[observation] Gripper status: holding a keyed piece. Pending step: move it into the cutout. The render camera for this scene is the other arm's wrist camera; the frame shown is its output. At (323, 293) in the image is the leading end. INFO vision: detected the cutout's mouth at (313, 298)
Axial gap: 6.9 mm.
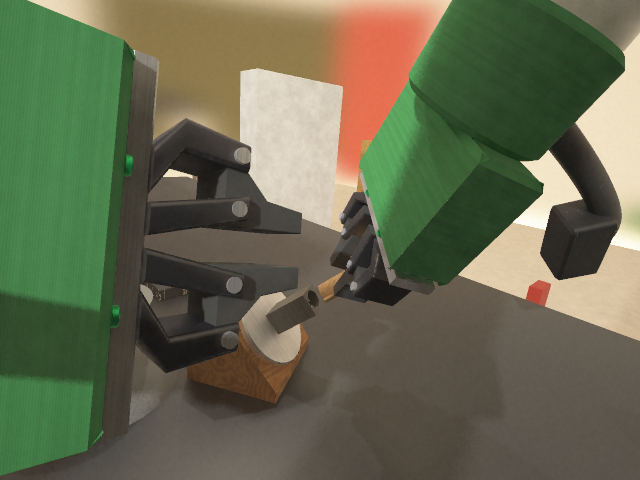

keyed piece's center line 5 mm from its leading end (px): (329, 289)
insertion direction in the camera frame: [-0.80, 0.49, 0.36]
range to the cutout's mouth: 21.8 cm
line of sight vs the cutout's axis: 62.2 degrees
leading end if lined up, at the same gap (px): (322, 294)
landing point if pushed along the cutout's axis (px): (314, 297)
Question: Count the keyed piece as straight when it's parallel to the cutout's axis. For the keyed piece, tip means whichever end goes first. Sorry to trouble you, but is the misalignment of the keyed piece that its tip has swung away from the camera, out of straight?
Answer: No
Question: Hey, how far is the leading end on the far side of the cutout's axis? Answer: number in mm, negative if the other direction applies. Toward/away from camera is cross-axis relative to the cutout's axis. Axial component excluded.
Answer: +1.6
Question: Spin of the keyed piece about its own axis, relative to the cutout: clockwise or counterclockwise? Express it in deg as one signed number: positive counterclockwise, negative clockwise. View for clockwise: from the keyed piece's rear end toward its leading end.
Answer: +32.7
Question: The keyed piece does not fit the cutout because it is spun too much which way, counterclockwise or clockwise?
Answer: counterclockwise
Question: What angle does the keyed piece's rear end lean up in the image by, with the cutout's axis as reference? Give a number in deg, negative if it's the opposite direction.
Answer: +1.9
